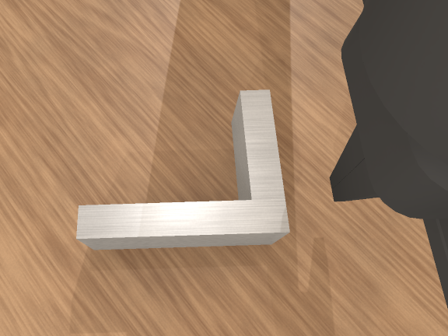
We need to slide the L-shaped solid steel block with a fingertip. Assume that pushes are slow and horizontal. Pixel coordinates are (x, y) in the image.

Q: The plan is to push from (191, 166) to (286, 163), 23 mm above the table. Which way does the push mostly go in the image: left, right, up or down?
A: right

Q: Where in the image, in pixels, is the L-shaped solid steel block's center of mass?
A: (211, 198)

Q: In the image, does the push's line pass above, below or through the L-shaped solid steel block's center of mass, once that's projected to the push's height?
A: Above it

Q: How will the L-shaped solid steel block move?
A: It slides, and turns clockwise by about 5° (seen from above).
